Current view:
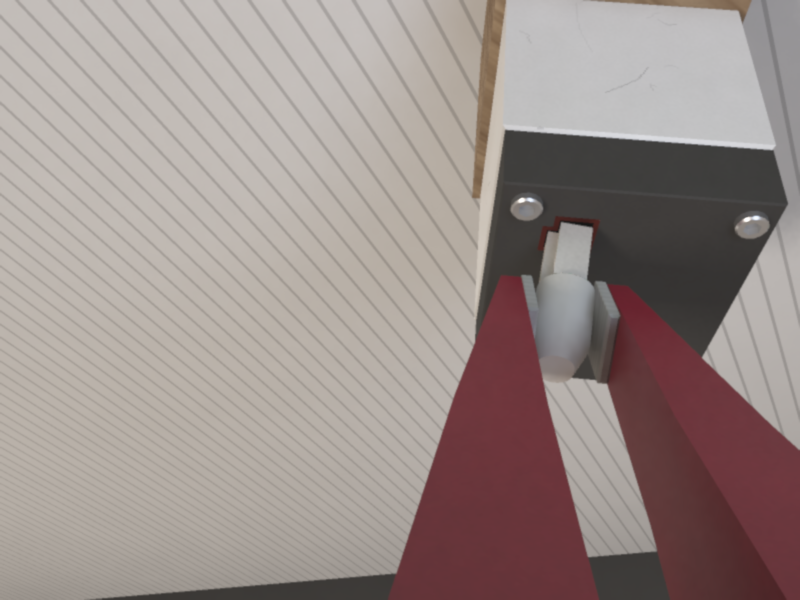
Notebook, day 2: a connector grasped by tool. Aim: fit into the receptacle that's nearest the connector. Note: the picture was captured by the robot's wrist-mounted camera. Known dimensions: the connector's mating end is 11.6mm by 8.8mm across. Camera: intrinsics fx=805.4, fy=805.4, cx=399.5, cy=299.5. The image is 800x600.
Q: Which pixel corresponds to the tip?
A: [572, 243]

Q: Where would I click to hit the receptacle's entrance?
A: [571, 240]

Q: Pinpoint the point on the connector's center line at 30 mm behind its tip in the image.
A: [556, 353]

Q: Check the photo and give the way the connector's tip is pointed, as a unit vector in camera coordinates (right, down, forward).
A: [0.23, -0.75, 0.62]

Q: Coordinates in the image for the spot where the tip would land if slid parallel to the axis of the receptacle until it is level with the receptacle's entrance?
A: [571, 240]

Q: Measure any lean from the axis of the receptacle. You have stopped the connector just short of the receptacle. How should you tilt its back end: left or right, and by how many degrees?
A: Right, 7°

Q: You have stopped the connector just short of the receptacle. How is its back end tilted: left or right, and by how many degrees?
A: Left, 7°

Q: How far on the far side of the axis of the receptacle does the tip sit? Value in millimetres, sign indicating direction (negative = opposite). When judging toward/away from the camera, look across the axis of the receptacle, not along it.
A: -0.2

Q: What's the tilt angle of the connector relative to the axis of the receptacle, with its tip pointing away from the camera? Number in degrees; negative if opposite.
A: 3

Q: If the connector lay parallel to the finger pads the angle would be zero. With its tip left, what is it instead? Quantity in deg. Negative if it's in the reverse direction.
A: -8
